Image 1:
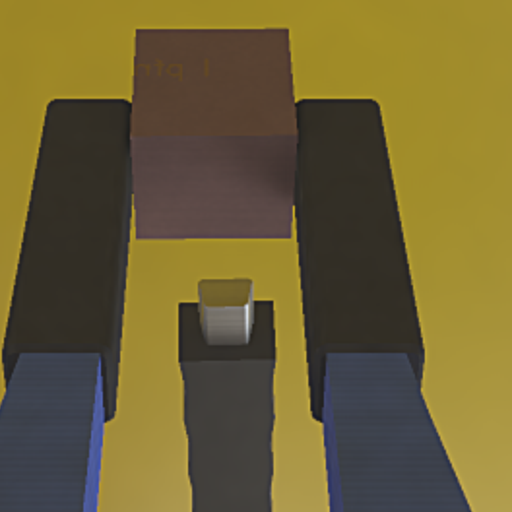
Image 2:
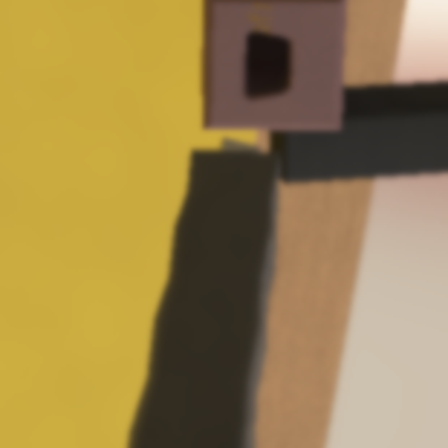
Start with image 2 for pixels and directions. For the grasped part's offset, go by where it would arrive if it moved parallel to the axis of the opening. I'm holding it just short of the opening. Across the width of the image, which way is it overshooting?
To the left.
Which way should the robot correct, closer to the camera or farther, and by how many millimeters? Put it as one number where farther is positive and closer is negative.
-1.3 mm
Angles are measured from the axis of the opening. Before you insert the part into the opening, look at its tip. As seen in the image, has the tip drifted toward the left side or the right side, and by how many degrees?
The right side, 6 degrees
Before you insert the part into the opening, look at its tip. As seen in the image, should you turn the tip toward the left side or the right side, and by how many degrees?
The left side, 6 degrees
